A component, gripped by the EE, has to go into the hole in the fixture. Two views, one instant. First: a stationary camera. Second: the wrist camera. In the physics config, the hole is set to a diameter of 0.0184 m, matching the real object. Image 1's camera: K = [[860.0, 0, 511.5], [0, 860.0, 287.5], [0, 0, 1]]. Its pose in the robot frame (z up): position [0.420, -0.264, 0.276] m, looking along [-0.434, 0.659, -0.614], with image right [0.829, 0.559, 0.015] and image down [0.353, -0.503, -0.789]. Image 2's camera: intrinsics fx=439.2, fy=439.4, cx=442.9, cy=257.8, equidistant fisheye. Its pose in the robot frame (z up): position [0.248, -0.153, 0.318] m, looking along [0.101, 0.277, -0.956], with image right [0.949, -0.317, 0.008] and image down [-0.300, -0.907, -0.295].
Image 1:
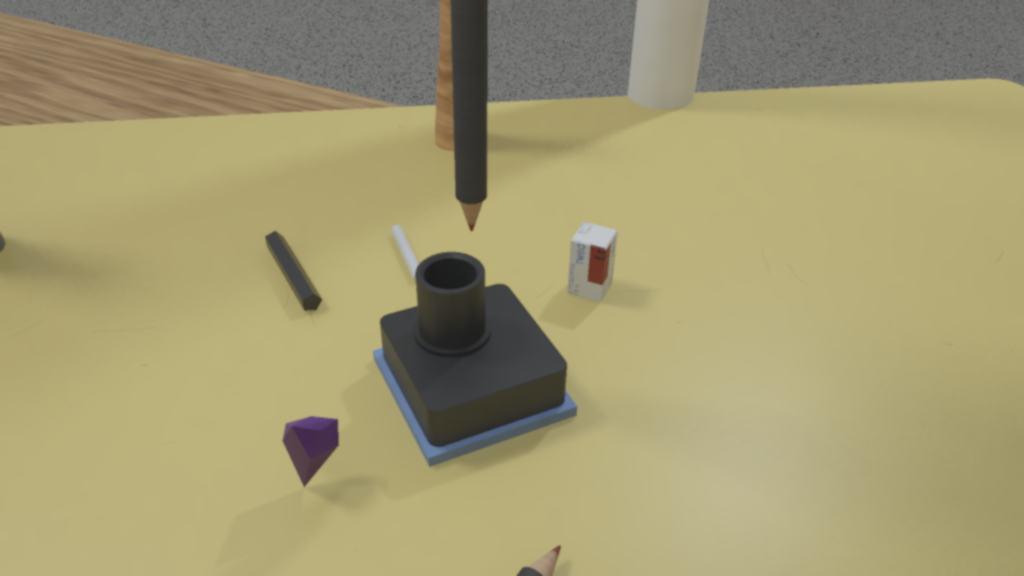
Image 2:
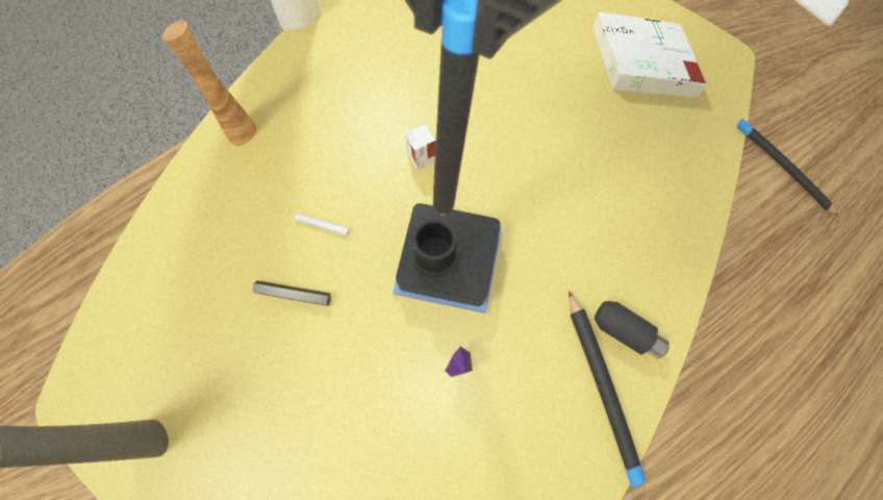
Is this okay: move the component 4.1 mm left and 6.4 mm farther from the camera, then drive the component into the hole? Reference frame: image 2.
No. That move goes the wrong way. Shift the component 4.1 mm left and 6.4 mm closer to the camera. Then guide it straight in.
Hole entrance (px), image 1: (450, 271)
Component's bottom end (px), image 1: (471, 230)
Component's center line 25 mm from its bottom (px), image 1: (471, 166)
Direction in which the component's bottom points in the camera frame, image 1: [-0.02, 0.77, 0.64]
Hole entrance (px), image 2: (434, 238)
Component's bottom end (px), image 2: (442, 214)
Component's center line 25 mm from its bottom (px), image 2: (444, 194)
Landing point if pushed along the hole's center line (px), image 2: (442, 226)
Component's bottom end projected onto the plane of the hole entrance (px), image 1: (472, 270)

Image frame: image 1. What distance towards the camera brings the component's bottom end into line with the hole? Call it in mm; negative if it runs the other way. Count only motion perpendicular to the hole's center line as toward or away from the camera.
0.3
